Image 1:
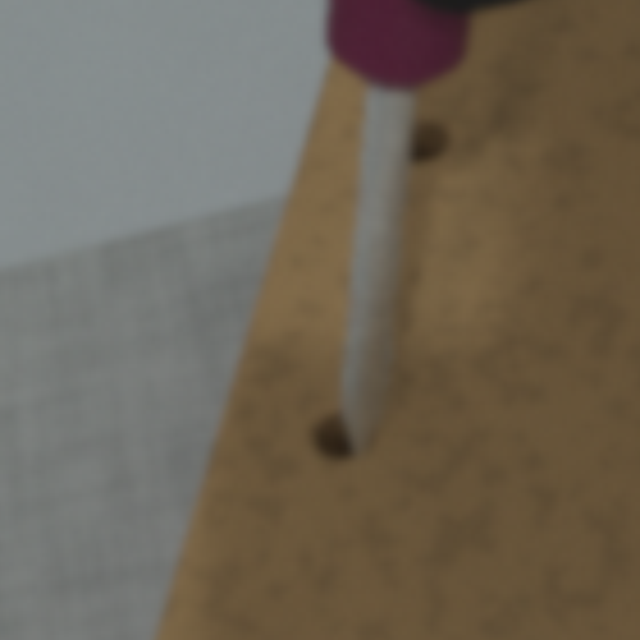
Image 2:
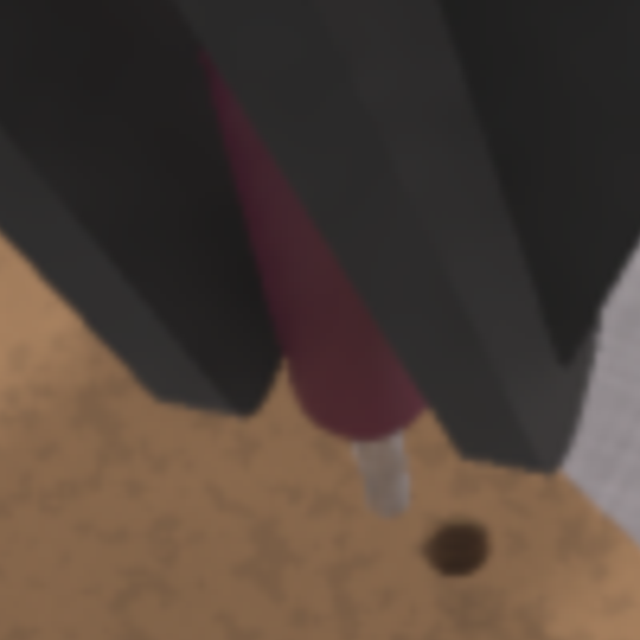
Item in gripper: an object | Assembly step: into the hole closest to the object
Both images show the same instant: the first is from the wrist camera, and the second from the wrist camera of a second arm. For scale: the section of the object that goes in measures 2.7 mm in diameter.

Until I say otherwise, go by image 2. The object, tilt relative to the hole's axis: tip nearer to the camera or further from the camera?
Further

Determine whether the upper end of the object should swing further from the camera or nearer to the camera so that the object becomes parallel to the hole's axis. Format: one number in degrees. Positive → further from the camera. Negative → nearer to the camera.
18

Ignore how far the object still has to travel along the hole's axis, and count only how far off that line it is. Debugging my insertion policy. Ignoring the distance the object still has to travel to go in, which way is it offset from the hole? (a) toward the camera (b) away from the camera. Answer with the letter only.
b

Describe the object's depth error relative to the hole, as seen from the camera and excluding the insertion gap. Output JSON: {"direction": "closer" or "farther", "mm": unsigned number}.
{"direction": "farther", "mm": 2}

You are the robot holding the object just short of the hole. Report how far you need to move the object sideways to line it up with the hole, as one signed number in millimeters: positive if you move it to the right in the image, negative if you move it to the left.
+4 mm

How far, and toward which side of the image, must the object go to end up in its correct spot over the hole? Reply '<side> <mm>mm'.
right 4mm
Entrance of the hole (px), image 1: x=343, y=431
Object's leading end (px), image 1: x=358, y=456
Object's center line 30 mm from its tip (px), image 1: x=396, y=36
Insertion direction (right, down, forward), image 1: [0.15, 0.63, 0.76]
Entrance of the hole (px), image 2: x=456, y=547
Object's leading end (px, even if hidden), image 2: x=391, y=512
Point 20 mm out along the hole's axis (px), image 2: x=438, y=352
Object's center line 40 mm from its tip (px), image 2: x=352, y=305
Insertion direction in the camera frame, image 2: [0.09, 0.48, 0.87]
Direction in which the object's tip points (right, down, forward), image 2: [0.07, 0.18, 0.98]
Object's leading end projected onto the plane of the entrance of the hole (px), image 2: x=394, y=532
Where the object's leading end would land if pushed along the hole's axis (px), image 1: x=364, y=477

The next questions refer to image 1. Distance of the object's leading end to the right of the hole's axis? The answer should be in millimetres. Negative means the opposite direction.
0
